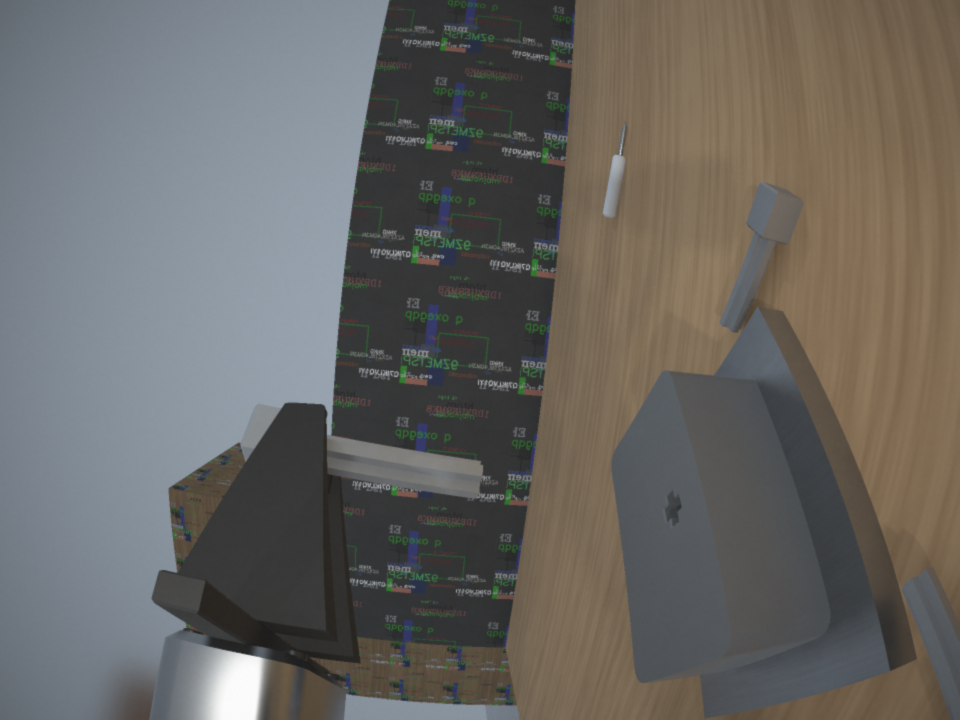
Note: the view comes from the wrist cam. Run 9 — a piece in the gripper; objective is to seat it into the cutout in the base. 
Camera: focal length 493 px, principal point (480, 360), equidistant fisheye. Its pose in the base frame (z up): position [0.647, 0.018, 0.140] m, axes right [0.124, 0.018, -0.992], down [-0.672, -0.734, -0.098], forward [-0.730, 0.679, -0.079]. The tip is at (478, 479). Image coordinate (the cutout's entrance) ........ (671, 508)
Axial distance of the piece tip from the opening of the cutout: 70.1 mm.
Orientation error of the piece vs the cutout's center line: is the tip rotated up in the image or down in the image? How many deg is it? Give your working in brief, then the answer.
Tip at (478, 479)
50 mm back along its center line: (310, 450)
If it were straight, that would be at (311, 462)
The difference has a component of 11.0 px up in the image
At about 3.37 px/mm, that's 11.0 / 3.37 = 3.3 mm
Its tail end leans asin(3.3 / 50) = 4° that way, so its tip points down in the image
So: 4 deg down
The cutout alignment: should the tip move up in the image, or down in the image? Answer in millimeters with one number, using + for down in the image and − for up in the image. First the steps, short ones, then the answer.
Tip at (478, 479), cutout at (671, 508)
Gap along the axis ≈ 70.1 mm
Pushed straight in, it lands at (691, 488)
Its miss has a component of 19.5 px up in the image
Scale that way ≈ 2.91 px/mm
Offset = 19.5 / 2.91 = 6.7 mm
So: +6.7
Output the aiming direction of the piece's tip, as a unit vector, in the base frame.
[-0.10, -0.02, -1.00]
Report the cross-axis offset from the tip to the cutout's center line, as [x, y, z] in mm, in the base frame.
[-15.1, 0.3, 0.0]
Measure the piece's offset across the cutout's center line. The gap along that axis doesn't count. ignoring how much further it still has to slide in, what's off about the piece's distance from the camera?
it's too close
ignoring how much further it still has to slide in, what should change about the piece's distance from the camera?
make it farther
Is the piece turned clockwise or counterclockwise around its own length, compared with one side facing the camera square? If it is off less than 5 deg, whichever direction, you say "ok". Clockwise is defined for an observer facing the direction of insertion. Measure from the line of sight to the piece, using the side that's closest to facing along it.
Counterclockwise
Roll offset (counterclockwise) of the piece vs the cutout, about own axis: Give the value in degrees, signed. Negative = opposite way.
+1
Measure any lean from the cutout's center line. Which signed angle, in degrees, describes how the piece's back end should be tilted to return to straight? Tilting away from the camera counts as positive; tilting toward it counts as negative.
+4°
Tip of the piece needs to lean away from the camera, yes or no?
No
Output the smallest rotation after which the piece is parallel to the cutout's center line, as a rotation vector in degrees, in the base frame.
[1, -5, 0]
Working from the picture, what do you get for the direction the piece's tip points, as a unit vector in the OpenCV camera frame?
[0.98, 0.18, 0.13]
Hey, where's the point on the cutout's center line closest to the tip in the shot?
(472, 501)
